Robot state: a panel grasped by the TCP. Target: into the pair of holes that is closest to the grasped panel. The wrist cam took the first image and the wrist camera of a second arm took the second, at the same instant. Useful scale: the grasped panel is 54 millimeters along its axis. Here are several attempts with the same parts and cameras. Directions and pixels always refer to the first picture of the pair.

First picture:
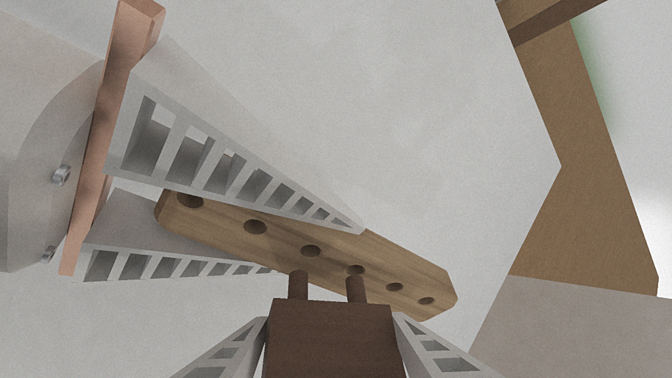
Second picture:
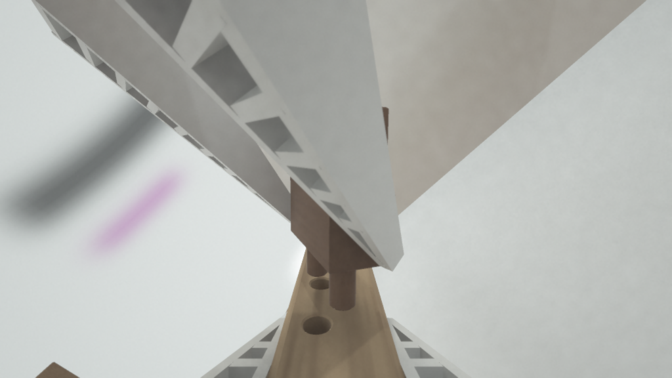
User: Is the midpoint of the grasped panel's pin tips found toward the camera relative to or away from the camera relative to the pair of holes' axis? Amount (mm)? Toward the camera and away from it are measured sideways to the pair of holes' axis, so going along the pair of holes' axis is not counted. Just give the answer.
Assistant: Away, 1.6 mm

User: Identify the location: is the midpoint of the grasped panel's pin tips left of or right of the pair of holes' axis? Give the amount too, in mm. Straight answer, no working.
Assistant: Left, 2.8 mm

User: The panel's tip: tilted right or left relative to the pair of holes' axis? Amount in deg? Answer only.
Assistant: Left, 2.4°

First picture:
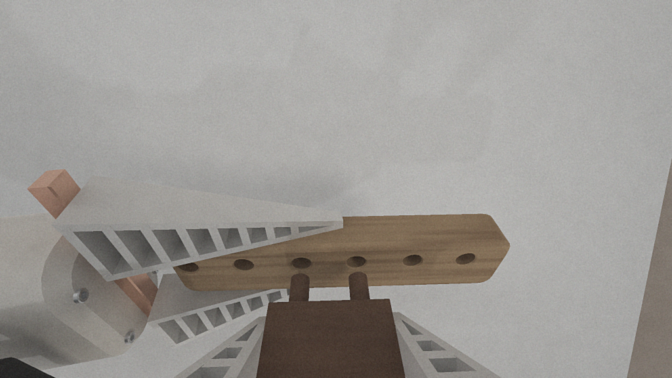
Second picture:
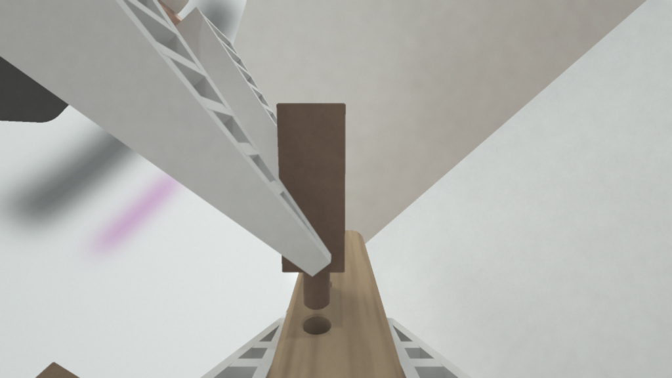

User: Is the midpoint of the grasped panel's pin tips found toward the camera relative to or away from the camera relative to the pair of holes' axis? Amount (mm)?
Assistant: 0.0 mm

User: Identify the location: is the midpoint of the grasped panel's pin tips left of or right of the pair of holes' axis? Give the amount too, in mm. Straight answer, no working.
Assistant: 0.0 mm

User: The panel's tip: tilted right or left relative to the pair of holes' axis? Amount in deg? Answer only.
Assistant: 0.0°

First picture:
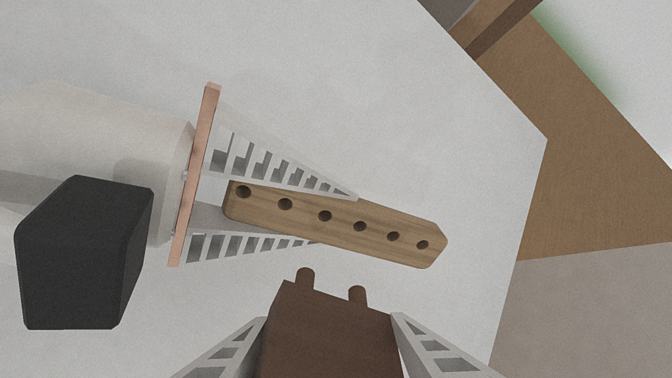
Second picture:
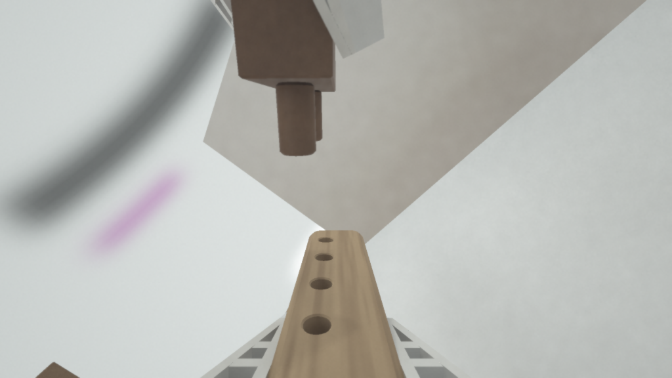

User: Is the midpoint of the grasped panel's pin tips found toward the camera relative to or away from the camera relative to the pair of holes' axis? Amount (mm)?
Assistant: Toward, 9.5 mm

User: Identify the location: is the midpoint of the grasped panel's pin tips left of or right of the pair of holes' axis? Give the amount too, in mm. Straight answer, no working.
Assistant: Left, 10.5 mm

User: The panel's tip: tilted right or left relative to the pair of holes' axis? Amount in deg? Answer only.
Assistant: Right, 6.6°
